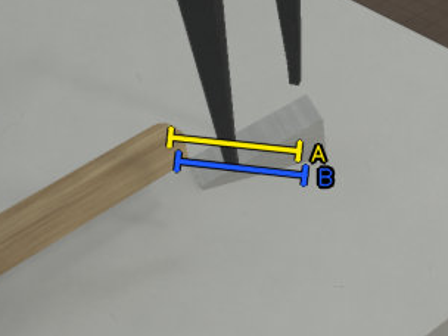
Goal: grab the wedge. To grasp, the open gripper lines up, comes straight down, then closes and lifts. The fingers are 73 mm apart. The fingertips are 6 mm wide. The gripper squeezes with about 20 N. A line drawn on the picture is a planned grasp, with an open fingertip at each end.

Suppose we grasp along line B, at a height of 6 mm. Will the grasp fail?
Yes.
